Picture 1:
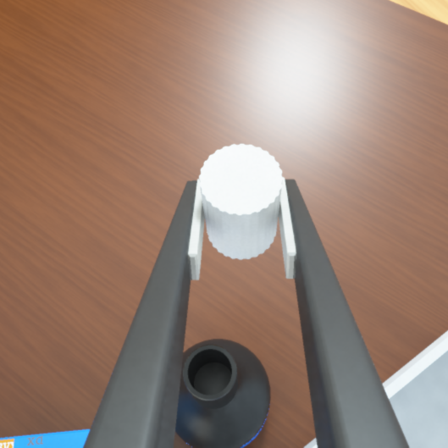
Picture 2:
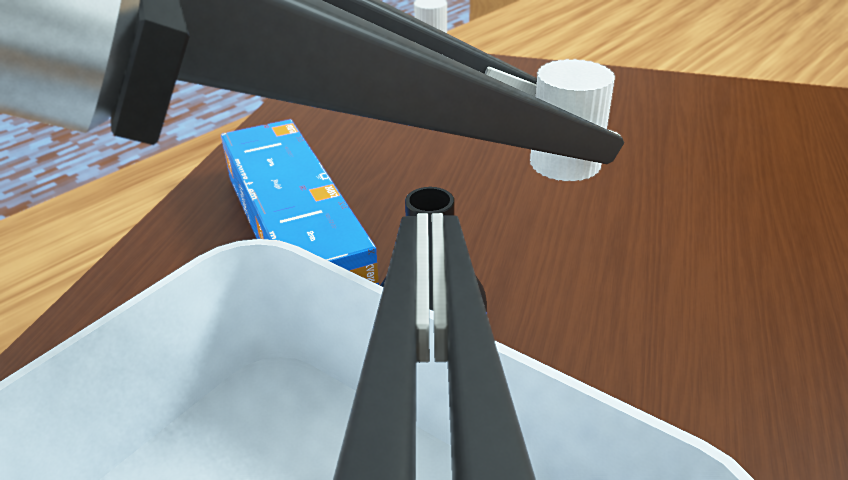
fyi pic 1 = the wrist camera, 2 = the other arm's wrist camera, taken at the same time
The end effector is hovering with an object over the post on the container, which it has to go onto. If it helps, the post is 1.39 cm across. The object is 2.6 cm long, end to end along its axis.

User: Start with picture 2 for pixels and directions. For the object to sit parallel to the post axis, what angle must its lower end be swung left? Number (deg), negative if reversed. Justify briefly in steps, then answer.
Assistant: Lower end at (565, 162)
20 mm back along its center line: (573, 95)
If it were straight, that would be at (573, 95)
The difference has a component of 0.0 px left
At about 3.94 px/mm, that's 0.0 / 3.94 = 0.0 mm
Its rear end leans asin(0.0 / 20) = 0° that way
Answer: 0
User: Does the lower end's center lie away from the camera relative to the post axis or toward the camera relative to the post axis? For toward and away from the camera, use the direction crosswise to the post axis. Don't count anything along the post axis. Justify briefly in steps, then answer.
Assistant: Lower end at (565, 162), post at (429, 199)
Gap along the axis ≈ 8.7 mm
Pushed straight on, it lands at (562, 189)
Its miss has a component of 15.8 px away from the camera
Scale that way ≈ 1.94 px/mm
Offset = 15.8 / 1.94 = 8.1 mm
Answer: away
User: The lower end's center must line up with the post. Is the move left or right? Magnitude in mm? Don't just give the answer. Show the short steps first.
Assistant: Lower end at (565, 162), post at (429, 199)
Gap along the axis ≈ 8.7 mm
Pushed straight on, it lands at (562, 189)
Its miss has a component of 131.8 px right
Scale that way ≈ 3.59 px/mm
Offset = 131.8 / 3.59 = 36.7 mm
Answer: 36.7 mm left
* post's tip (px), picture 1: (209, 371)
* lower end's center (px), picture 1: (241, 227)
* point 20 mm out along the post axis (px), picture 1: (204, 354)
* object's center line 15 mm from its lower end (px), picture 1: (241, 200)
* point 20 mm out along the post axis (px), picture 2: (428, 135)
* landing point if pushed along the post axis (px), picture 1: (241, 240)
